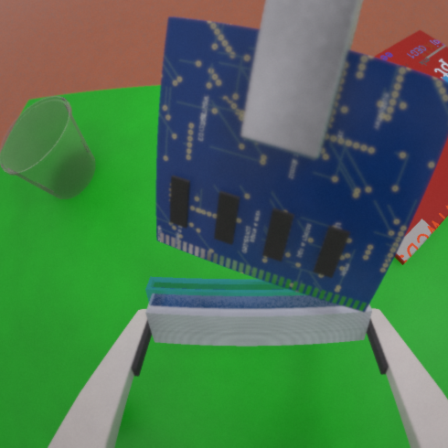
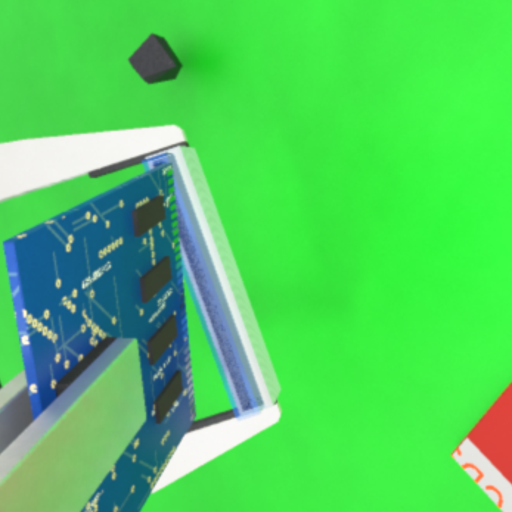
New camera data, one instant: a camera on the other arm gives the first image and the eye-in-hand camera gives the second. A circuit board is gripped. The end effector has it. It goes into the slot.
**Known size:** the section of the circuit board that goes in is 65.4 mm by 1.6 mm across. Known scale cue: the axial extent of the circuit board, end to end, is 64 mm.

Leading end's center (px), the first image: [256, 276]
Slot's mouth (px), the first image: [258, 285]
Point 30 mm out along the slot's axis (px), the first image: [258, 196]
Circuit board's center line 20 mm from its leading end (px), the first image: [268, 221]
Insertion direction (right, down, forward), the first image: [-0.04, 0.91, 0.42]
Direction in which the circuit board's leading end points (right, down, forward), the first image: [-0.20, 0.84, 0.50]
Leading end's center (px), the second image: [181, 296]
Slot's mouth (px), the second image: [202, 290]
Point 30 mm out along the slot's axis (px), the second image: [165, 314]
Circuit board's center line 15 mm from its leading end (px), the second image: [159, 320]
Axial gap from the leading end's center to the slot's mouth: 6.2 mm
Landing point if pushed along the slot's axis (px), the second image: [188, 291]
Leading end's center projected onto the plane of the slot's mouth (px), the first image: [256, 292]
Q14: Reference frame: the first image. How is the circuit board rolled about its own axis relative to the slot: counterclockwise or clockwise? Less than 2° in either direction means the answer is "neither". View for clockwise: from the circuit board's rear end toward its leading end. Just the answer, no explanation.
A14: Clockwise
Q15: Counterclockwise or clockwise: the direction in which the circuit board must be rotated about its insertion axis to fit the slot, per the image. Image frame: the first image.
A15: counterclockwise
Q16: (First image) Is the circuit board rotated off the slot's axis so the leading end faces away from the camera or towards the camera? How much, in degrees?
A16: 6° away
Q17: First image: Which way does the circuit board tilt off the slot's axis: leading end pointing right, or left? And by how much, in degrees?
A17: 9° left
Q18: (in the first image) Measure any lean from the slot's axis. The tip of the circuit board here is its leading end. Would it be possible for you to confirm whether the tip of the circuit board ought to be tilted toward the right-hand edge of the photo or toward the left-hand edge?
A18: It ought to be tilted toward the right-hand edge.
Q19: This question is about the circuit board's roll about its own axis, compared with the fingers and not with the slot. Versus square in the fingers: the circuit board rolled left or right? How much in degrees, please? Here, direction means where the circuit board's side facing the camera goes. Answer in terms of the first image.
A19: 0°
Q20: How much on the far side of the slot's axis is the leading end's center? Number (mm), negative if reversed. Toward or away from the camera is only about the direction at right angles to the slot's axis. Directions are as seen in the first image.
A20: -3.3
